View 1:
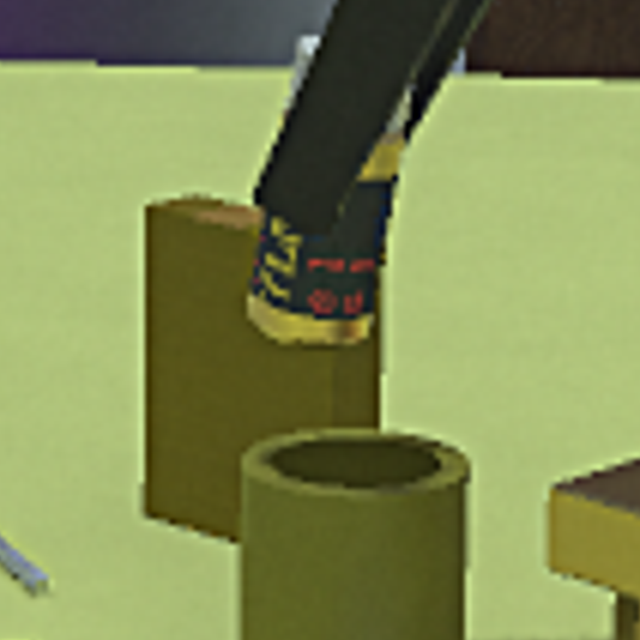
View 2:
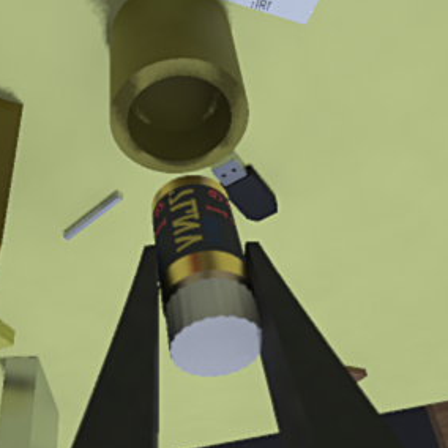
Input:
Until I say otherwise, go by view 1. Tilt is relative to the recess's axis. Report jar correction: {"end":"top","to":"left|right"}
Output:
{"end":"top","to":"left"}
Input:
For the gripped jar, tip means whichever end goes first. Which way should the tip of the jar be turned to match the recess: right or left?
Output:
Right
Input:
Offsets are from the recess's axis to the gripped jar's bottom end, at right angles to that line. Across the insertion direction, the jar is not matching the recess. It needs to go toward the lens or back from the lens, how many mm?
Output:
Toward the lens, 2 mm.
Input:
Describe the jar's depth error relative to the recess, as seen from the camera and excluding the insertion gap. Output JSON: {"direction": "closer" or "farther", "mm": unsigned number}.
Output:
{"direction": "farther", "mm": 2}
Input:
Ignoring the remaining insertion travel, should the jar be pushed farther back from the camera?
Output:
No.
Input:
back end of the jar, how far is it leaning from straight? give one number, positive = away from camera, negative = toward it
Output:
-5°
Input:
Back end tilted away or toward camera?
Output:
toward
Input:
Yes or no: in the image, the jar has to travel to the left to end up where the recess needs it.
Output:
No
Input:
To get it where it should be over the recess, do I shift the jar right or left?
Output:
right
